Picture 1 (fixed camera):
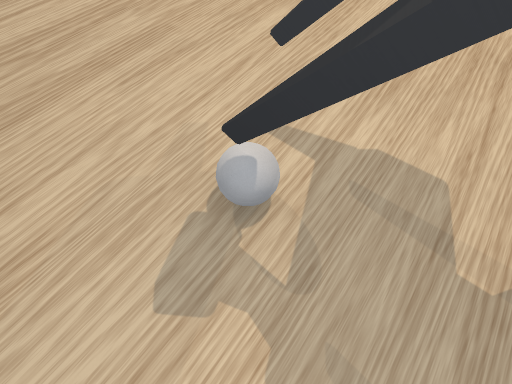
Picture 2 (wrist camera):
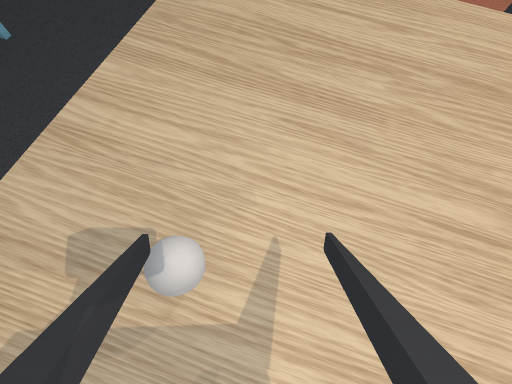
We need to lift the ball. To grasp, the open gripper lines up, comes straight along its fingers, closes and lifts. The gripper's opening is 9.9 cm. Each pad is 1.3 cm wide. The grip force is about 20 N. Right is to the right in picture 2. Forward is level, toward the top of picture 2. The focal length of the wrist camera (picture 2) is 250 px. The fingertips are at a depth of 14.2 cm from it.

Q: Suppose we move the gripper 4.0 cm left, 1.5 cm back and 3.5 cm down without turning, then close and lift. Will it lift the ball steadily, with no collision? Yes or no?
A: Yes
